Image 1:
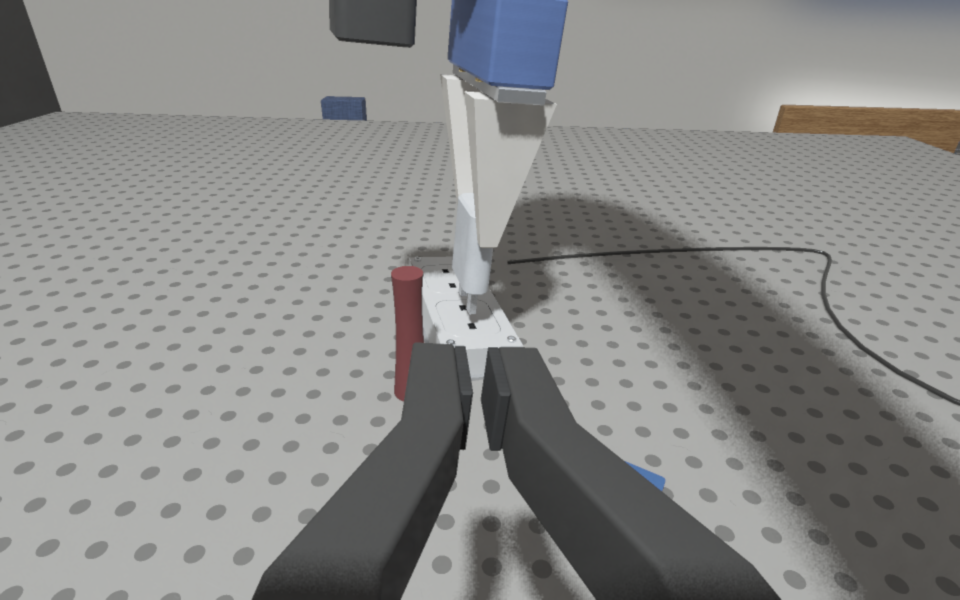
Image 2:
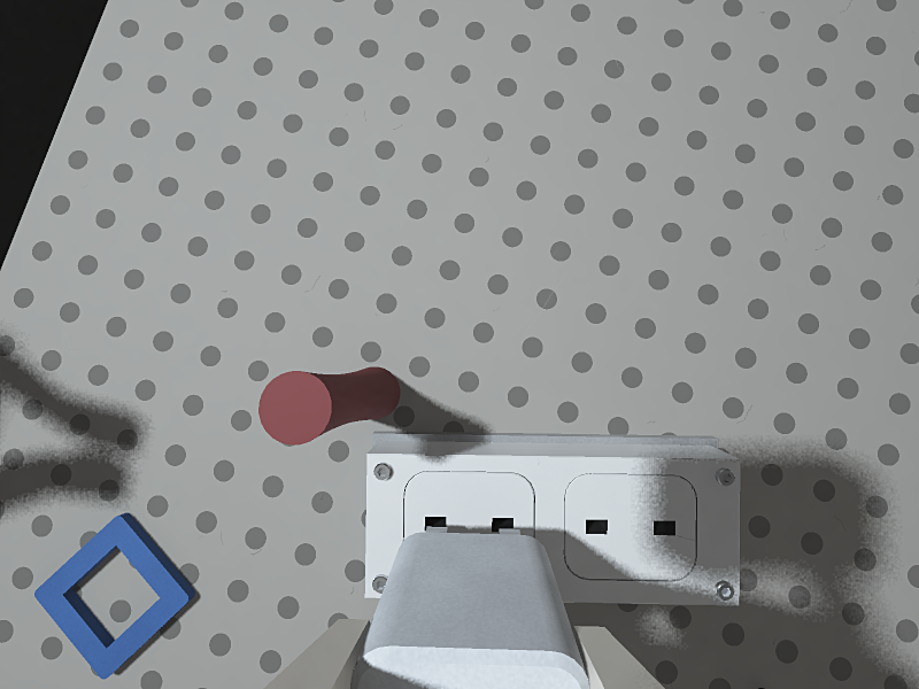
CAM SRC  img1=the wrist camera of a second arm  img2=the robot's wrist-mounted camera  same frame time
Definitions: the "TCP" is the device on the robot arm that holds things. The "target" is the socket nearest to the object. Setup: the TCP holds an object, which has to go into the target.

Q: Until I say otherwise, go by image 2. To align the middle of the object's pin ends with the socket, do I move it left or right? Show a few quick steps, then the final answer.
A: Tip at (473,533), socket at (469,524)
Gap along the axis ≈ 9.3 mm
Pushed straight in, it lands at (473,521)
Its miss has a component of 4.2 px right
Scale that way ≈ 3.05 px/mm
Offset = 4.2 / 3.05 = 1.4 mm
=> left

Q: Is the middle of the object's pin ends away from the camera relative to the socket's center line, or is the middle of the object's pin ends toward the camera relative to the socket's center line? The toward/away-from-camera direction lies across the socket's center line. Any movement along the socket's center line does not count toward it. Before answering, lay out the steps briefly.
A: Image 2: tip at (473,533), socket at (469,524)
Image 1: tip at (466,302), socket at (467,316)
Let g be the gap along the axis, d the offset away from image 2's camera, and s the offset to the right in image 2
s ≈ 1.4 mm
In image 2 it looks 2.6 mm out along the axis: 0.38 g + 0.92 d - 0.01 s = 2.6
In image 1 it looks 8.5 mm out along the axis: 0.86 g + 0.14 d + 0.49 s = 8.5
Solving: g = 9.2 mm, d = -1.0 mm
=> toward

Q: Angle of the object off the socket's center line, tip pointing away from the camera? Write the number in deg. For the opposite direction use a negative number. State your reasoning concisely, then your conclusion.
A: If it were straight, the object would be seen about 23° from end-on
It's seen about 23° from end-on
Its rear end leans 23 - 23 = 0°
=> 0
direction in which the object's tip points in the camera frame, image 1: [-0.10, 0.87, 0.49]
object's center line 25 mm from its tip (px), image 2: (472,577)
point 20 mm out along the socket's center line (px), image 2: (467,553)
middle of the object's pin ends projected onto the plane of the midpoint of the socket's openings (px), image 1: (465,315)
